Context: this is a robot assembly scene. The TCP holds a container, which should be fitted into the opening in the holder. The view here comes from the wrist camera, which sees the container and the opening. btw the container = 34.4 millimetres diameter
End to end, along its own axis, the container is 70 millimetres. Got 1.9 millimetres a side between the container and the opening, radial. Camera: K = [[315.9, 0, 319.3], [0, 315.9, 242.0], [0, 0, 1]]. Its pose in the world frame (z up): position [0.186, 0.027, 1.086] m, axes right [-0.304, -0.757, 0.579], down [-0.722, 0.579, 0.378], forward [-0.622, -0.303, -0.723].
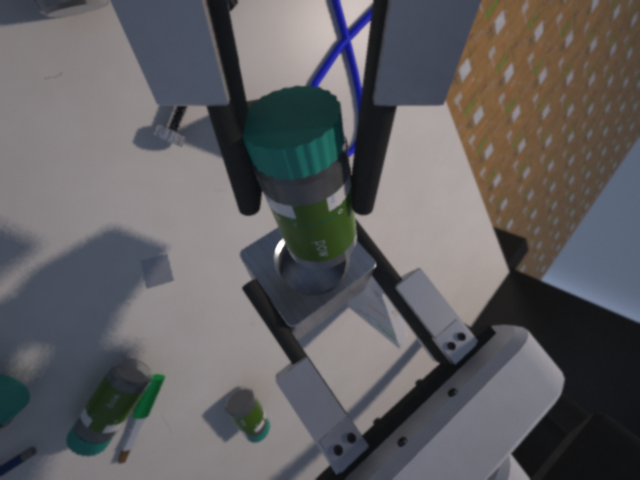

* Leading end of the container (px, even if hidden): [322, 240]
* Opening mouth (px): [311, 259]
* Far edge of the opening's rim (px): [312, 229]
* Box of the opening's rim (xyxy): [277, 229, 346, 292]
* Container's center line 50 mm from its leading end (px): [302, 164]
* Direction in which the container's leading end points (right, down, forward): [0.15, 0.56, 0.82]
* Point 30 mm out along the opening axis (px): [311, 233]
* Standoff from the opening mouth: 21.5 mm
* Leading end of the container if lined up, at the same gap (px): [311, 241]
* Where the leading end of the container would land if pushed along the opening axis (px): [321, 258]
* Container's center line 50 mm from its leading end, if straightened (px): [325, 176]
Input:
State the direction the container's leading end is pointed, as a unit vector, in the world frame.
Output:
[-0.96, -0.04, -0.29]
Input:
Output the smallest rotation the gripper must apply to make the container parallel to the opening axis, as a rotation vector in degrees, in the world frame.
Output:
[1, -12, -2]
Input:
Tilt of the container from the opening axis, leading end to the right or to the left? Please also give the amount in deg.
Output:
Right, 10°
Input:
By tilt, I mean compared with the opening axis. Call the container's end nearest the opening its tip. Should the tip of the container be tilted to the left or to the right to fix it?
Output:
The tip should be tilted to the left.
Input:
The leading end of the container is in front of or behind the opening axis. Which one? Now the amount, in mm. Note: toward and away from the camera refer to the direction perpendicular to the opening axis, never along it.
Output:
Behind, 0.5 mm
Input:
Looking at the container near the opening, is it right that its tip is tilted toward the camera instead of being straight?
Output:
Yes
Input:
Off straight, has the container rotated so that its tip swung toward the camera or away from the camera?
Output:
Toward the camera
